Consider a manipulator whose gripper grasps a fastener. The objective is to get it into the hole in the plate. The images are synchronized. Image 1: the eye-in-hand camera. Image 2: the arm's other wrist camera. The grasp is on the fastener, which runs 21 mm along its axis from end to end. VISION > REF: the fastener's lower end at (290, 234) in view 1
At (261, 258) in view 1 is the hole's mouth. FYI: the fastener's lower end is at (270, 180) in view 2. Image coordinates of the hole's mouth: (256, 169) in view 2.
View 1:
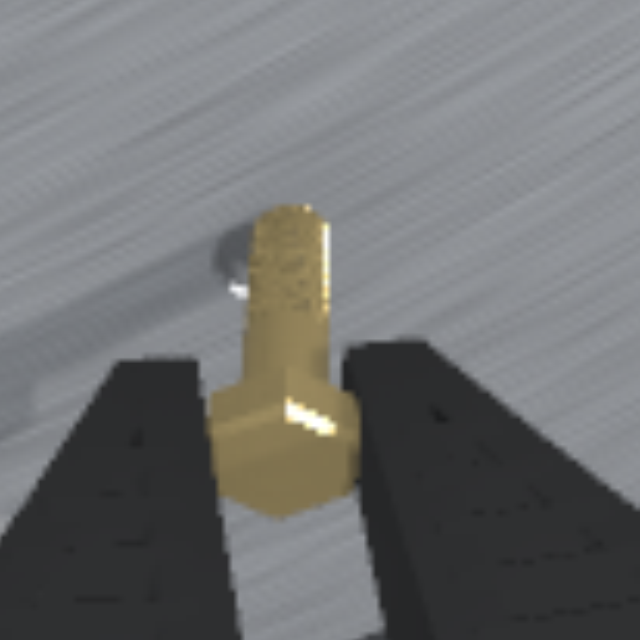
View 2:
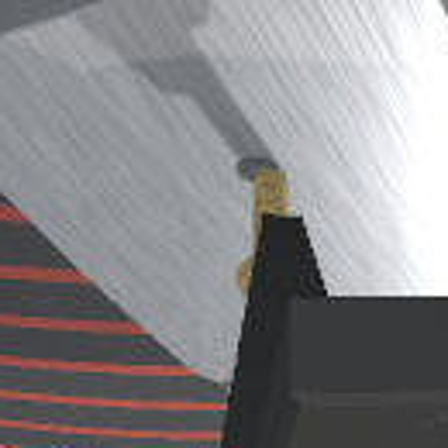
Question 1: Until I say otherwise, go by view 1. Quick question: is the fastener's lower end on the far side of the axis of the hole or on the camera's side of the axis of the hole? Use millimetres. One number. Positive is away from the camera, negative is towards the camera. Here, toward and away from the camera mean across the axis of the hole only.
-2
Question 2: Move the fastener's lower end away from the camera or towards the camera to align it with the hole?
Away
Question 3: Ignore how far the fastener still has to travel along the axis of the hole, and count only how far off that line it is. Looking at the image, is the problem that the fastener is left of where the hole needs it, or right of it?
It's right of it.
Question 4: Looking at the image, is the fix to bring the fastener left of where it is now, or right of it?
The fix is to bring it left.
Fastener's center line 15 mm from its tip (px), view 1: (284, 392)
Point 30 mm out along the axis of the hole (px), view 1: (334, 614)
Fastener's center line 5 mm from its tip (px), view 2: (271, 204)
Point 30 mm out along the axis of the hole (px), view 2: (252, 352)
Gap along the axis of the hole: 1 mm
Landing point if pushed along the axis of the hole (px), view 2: (270, 177)
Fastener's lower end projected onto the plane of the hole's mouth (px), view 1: (289, 229)
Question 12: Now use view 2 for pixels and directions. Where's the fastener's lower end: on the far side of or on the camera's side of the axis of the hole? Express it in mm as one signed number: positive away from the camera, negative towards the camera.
2
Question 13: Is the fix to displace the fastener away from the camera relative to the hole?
No
